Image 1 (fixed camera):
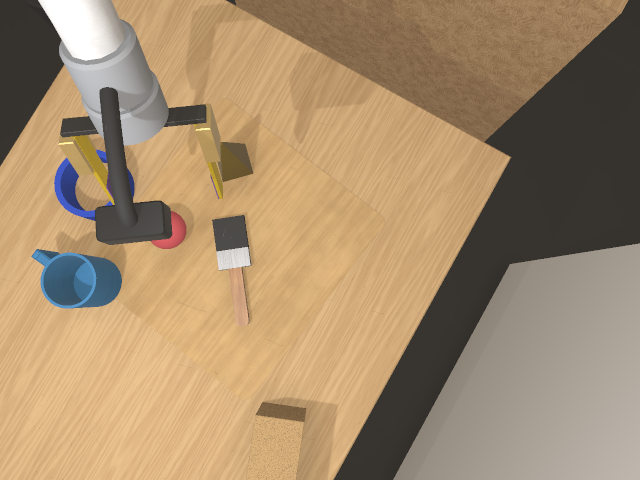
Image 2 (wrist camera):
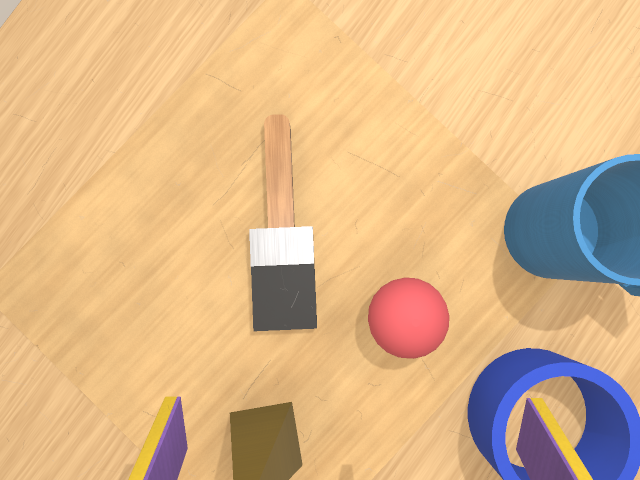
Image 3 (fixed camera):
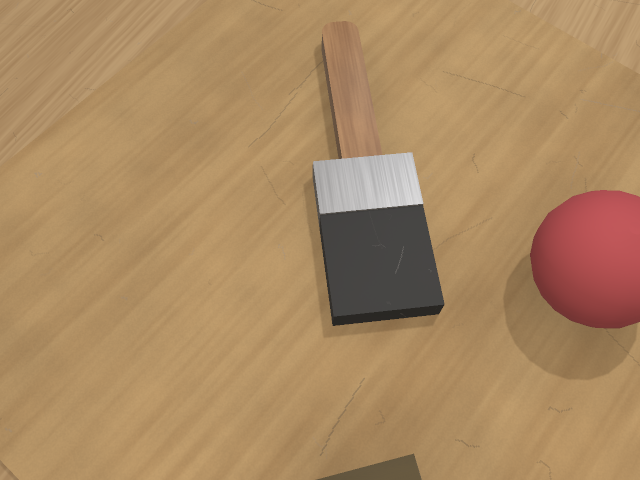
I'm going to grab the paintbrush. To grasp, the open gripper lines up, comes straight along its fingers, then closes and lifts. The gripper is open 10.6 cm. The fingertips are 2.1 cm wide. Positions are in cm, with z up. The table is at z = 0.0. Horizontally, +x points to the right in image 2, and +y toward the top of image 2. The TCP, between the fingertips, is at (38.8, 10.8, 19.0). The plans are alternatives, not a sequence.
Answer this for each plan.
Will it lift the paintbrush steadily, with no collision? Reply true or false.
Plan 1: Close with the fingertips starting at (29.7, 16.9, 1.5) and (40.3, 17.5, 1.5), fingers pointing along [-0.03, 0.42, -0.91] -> true
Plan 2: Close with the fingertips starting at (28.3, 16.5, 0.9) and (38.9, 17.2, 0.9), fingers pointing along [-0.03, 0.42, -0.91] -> true
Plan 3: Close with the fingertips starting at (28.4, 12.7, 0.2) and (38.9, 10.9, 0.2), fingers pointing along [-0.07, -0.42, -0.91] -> false
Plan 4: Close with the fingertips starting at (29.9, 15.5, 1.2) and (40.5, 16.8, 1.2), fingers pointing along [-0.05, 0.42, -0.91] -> true
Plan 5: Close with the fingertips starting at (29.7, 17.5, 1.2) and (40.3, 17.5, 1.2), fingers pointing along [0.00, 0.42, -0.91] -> true
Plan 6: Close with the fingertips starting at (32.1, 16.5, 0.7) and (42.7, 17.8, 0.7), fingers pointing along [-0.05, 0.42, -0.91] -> true
